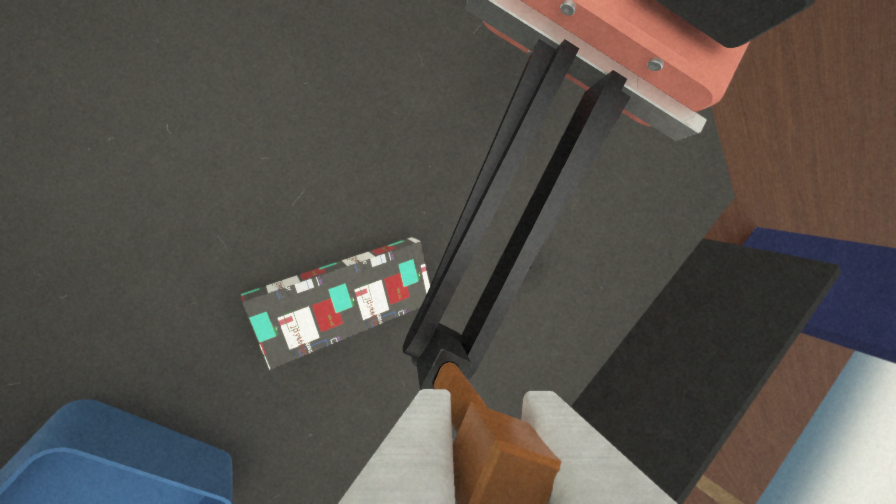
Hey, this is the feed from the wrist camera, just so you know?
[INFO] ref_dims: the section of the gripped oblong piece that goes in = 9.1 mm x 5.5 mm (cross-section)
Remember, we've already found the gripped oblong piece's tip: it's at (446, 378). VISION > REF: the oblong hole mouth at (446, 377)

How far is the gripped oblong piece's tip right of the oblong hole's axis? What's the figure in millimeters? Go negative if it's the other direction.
-0.1
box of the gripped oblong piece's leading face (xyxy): [433, 362, 458, 393]
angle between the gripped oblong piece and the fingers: 17.6 degrees
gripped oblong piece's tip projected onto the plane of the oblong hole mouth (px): (443, 369)
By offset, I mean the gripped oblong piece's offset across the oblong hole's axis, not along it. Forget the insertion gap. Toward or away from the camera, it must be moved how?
Away from the camera
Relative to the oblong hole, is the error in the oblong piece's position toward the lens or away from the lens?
Toward the lens
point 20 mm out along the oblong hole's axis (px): (456, 408)
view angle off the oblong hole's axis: 22.3 degrees
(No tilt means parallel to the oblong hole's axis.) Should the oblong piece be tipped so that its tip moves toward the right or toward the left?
Its tip should move toward the right.
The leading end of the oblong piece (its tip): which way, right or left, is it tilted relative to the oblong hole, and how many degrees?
Left, 5.9°
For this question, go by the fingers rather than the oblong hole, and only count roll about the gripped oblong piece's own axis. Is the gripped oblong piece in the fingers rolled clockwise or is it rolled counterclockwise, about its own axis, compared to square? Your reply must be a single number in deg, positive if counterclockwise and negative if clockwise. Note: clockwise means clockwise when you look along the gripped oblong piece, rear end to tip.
-22.7
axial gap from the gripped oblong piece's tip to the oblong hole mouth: 6.6 mm
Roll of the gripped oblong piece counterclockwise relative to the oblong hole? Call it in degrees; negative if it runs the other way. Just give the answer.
3.6
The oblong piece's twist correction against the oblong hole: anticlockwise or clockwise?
The twist correction is clockwise.
